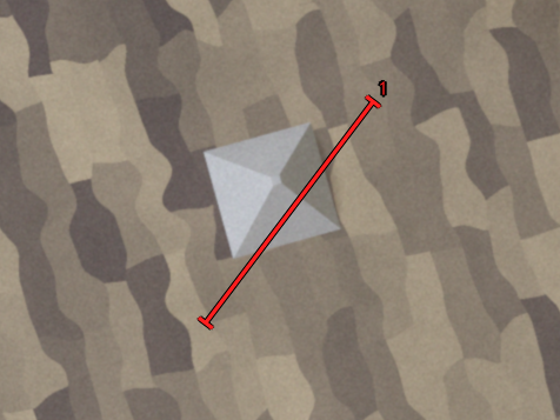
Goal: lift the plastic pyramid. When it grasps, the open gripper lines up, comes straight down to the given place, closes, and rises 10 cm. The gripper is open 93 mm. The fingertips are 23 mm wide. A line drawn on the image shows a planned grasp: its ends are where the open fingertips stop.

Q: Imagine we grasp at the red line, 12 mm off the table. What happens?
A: It slips out of the fingers as they lift.
